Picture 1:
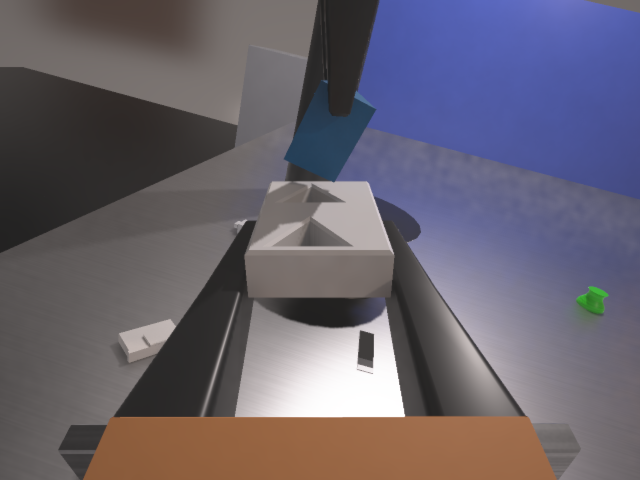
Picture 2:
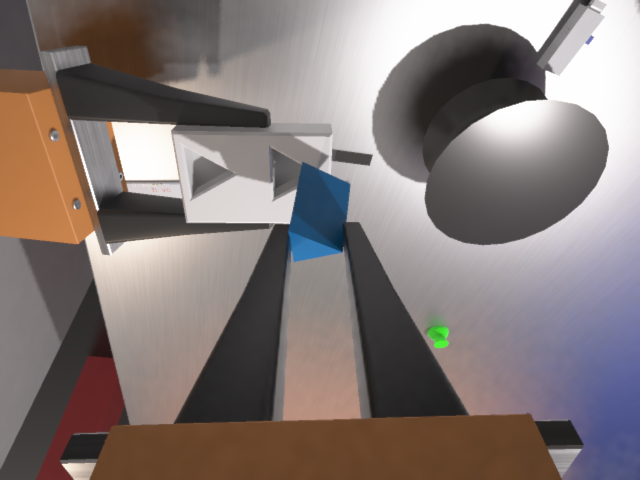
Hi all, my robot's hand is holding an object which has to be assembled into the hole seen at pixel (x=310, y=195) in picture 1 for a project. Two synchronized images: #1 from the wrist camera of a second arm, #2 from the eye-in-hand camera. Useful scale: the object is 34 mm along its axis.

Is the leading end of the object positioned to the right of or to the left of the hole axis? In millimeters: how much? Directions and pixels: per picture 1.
0 mm

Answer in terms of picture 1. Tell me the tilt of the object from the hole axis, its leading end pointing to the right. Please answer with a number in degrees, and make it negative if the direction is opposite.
-26

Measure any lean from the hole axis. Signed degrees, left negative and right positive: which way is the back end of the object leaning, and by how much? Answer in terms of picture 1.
+26°

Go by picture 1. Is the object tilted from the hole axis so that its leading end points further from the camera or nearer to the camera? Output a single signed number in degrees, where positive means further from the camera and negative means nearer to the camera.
+9

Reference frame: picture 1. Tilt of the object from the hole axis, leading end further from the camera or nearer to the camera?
further

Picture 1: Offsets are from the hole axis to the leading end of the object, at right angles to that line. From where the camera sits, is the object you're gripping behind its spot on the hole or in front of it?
Behind

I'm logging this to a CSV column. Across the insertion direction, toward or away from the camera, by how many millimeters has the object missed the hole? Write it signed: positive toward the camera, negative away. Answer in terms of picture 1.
-14
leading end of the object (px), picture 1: (309, 164)
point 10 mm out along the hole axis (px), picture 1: (310, 171)
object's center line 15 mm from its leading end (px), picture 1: (325, 133)
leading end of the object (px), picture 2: (319, 181)
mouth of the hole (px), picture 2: (287, 174)
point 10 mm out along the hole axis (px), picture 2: (286, 183)
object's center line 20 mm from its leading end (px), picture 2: (313, 219)
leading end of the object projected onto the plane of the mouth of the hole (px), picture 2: (319, 173)
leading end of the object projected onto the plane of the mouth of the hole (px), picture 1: (309, 184)

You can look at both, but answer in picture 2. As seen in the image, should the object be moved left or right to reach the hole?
Left

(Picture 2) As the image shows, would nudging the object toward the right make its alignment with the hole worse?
Yes
